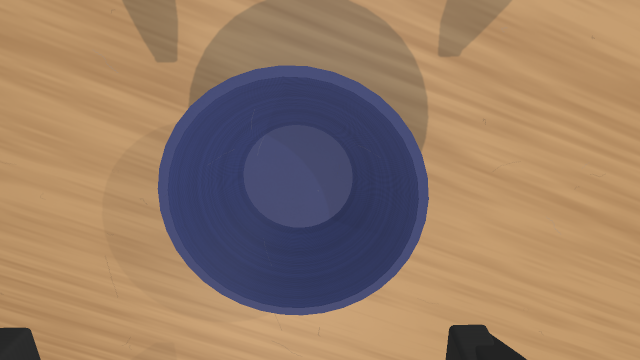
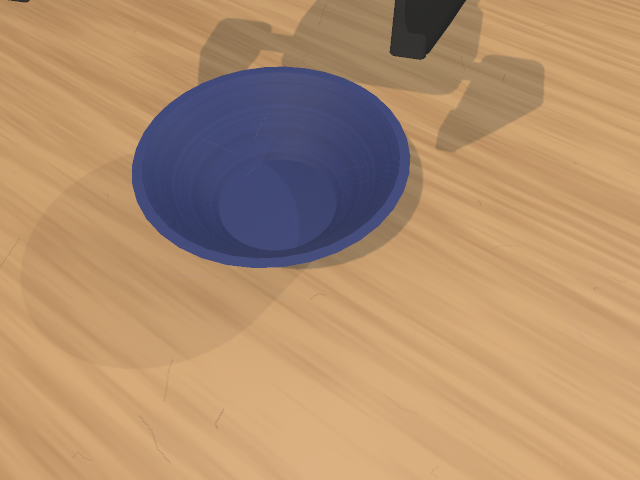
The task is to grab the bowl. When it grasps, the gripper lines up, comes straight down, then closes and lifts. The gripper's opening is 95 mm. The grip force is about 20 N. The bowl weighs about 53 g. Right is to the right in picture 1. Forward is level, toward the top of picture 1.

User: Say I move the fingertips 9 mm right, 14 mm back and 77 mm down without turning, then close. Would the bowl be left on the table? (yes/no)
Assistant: no
